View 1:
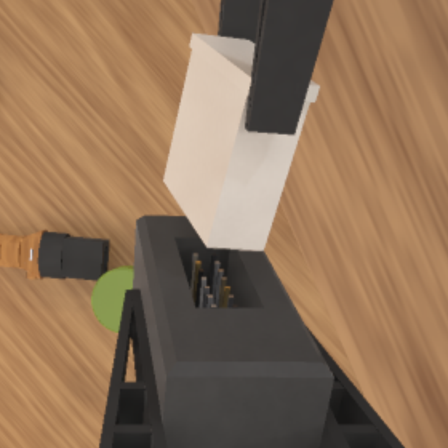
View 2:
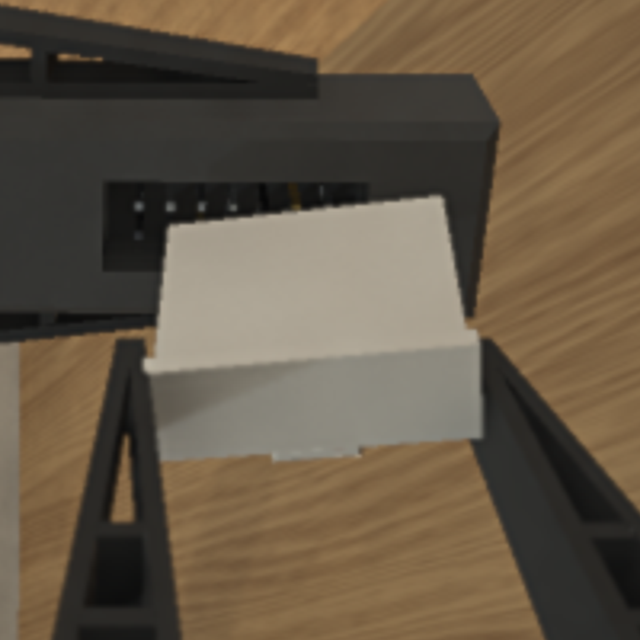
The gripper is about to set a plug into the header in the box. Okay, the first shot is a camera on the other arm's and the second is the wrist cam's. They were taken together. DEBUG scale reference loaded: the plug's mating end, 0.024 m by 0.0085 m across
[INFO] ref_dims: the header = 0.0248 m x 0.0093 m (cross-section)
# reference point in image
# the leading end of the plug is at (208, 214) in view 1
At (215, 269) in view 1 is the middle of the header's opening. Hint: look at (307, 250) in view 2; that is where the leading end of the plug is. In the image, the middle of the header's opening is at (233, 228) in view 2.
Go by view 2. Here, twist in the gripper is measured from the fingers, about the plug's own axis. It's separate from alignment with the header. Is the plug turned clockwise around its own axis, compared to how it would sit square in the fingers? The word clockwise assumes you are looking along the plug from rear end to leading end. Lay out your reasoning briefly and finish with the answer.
Across its leading end, its midline runs from (176, 263) to (443, 236)
Square in the fingers, that would run from (174, 241) to (441, 259)
So it's rolled about 11° anticlockwise
Answer: no
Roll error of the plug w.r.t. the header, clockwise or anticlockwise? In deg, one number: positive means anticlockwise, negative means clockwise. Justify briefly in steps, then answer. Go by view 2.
Across its leading end, its midline runs from (176, 263) to (443, 236)
Matched to the header, that would run from (174, 246) to (442, 254)
So it's rolled about 9° anticlockwise
Answer: 9
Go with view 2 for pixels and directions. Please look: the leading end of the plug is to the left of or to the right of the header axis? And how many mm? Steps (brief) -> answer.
Leading end at (307, 250), header at (233, 228)
Gap along the axis ≈ 6.2 mm
Pushed straight in, it lands at (302, 224)
Its miss has a component of 68.7 px to the right
Scale that way ≈ 10.71 px/mm
Offset = 68.7 / 10.71 = 6.4 mm
Answer: right, 6.4 mm
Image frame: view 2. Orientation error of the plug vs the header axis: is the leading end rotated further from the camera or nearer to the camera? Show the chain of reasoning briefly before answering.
If it were straight, the plug would be seen about 24° from end-on
It's seen about 31° from end-on
Its rear end leans 31 - 24 = 7° further from the camera, so its leading end points nearer to the camera
Answer: nearer
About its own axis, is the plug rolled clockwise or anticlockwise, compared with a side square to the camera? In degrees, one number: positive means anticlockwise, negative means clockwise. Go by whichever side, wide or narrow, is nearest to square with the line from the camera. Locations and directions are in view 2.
4
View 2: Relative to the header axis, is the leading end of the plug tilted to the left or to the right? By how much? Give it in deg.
right, 4°
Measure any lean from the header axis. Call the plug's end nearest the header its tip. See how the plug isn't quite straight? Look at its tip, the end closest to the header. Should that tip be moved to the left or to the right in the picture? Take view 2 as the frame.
Left
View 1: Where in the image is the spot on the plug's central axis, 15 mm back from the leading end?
(234, 117)
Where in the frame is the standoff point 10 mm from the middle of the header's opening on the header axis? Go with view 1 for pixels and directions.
(221, 205)
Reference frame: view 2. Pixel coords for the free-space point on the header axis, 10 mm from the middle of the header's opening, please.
(237, 271)
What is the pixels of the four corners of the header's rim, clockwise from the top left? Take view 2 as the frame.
(102, 181), (369, 182), (361, 274), (103, 271)
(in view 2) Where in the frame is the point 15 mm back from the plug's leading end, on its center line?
(310, 345)
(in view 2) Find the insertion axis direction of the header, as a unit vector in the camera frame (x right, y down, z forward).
[0.08, -0.50, 0.86]
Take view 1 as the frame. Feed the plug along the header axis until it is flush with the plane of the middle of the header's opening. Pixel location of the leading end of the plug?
(205, 252)
